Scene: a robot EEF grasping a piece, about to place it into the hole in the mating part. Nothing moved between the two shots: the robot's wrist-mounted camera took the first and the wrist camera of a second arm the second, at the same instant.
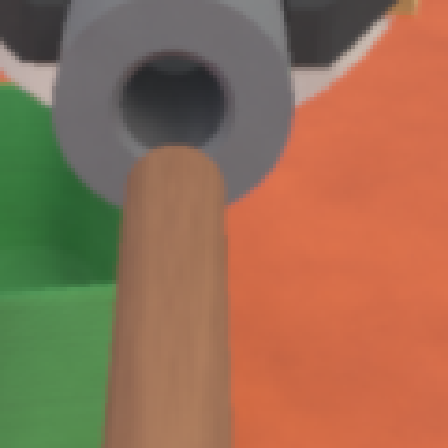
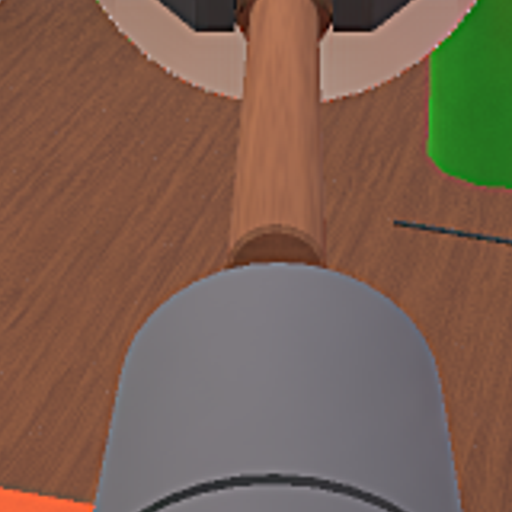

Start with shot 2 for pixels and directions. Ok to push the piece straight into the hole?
Yes. It's lined up and straight, so slide it straight in.

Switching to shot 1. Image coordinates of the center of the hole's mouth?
(172, 110)

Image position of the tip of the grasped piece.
(175, 188)

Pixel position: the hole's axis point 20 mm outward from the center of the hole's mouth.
(170, 195)

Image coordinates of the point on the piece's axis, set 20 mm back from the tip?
(172, 294)

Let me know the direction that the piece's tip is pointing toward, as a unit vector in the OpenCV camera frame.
[0.05, -0.49, 0.87]

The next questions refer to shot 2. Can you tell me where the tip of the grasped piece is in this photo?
(276, 272)

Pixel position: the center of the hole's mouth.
(279, 403)

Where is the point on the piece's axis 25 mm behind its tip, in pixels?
(279, 155)

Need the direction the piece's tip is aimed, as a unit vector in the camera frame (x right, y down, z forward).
[-0.04, 0.47, -0.88]

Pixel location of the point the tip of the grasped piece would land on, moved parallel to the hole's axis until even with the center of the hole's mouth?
(273, 397)

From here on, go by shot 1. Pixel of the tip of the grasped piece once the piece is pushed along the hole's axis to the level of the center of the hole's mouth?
(177, 104)

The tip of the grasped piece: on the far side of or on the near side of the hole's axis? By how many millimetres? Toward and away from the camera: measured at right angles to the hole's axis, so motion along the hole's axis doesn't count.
1 mm to the near side
